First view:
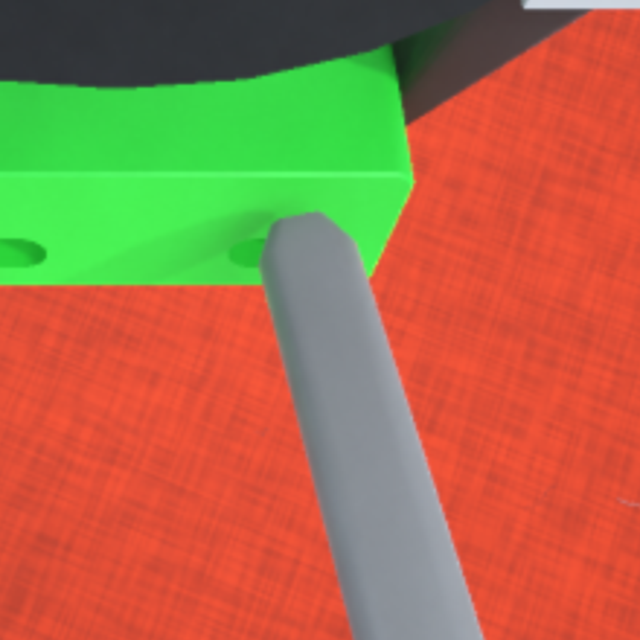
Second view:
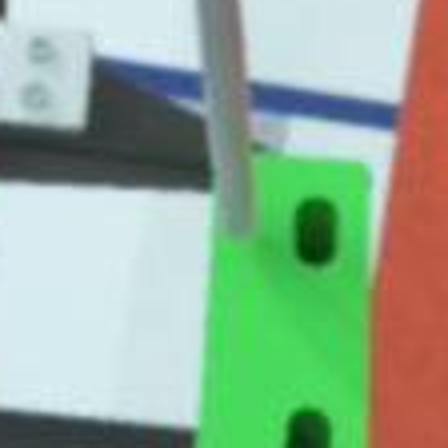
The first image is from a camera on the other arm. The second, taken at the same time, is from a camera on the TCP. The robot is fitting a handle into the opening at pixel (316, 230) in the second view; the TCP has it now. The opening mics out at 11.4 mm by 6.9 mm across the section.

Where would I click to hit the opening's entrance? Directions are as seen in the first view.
(277, 253)

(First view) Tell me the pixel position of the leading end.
(298, 223)

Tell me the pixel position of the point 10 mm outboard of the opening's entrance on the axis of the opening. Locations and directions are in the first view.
(284, 333)

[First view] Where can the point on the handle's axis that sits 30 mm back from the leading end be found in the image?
(379, 506)

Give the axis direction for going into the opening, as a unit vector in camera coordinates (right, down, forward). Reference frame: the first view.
[0.00, -0.88, 0.48]

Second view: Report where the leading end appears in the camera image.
(238, 219)

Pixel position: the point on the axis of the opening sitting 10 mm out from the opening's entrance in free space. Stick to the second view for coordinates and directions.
(321, 214)

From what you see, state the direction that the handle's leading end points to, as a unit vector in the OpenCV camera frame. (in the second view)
[0.06, 0.54, 0.84]

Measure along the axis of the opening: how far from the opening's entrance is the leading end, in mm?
3.2 mm

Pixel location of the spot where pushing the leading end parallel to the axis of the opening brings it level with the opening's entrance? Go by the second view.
(237, 224)

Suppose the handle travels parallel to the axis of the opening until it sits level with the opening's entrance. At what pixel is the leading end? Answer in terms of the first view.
(295, 196)

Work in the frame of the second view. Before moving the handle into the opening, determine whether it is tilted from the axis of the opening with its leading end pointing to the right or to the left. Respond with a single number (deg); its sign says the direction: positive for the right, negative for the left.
3

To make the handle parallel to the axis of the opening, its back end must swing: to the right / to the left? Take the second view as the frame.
right

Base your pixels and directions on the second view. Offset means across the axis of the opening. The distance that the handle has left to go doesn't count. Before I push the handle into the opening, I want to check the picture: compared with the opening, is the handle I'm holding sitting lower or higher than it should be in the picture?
higher

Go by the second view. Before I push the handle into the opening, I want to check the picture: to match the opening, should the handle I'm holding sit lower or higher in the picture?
lower

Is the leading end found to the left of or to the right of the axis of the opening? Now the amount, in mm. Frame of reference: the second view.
left, 12.1 mm

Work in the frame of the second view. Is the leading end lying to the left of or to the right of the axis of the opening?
left

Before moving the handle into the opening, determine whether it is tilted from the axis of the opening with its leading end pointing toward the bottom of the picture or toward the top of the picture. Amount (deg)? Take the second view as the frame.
down, 8°

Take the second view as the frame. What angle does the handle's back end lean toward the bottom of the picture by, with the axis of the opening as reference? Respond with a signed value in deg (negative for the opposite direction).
-8

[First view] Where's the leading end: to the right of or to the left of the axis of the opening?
right

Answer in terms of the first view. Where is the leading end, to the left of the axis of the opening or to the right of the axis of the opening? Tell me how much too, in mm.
right, 2.5 mm
